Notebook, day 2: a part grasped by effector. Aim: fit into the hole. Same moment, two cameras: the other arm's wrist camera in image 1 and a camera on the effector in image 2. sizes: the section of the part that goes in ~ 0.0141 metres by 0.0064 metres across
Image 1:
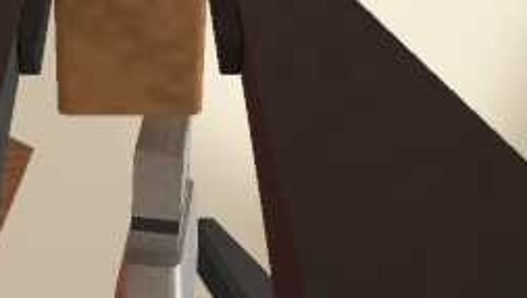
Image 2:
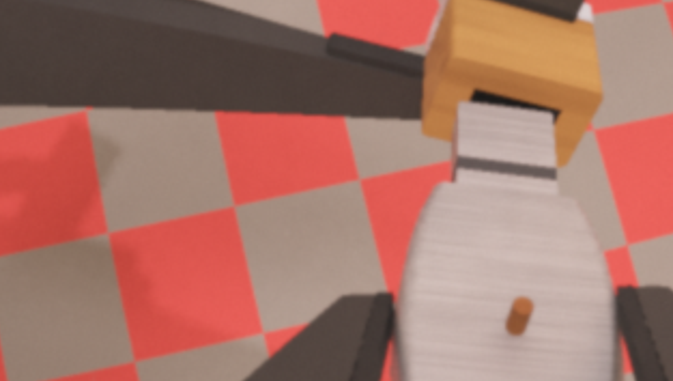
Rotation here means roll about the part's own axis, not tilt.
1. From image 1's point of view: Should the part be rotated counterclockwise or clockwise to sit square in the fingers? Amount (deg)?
clockwise, 12.4°
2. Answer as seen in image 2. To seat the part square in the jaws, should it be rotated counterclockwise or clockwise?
counterclockwise
